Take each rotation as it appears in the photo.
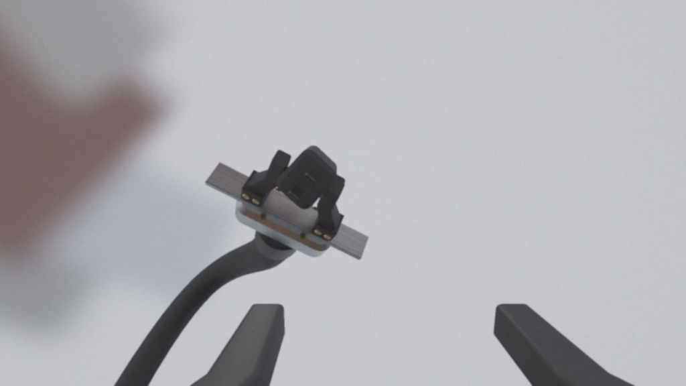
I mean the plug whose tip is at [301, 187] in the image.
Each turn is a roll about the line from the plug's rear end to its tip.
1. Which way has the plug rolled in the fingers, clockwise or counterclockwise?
clockwise
